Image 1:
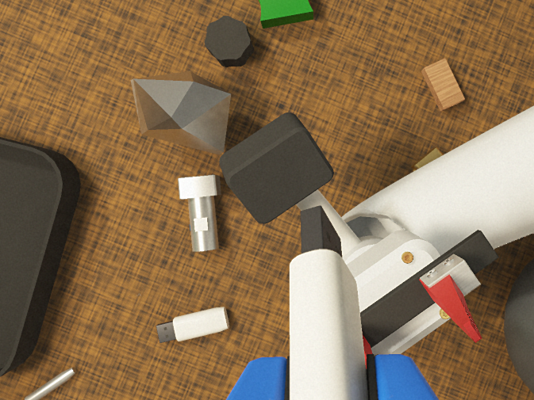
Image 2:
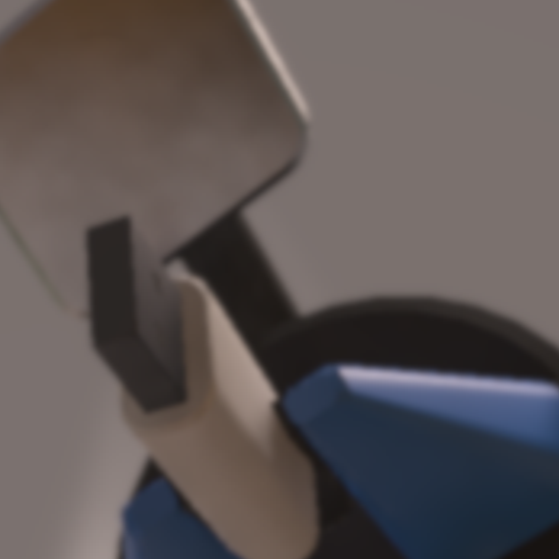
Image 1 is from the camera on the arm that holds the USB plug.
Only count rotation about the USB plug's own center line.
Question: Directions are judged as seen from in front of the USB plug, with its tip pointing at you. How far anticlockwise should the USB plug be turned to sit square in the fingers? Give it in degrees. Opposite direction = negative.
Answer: 20

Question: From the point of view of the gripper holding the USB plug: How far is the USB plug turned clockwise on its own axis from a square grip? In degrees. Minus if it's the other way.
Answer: -20

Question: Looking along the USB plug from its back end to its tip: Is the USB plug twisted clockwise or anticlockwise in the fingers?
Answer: anticlockwise

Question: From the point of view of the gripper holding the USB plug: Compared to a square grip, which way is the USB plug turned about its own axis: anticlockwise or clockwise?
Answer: anticlockwise
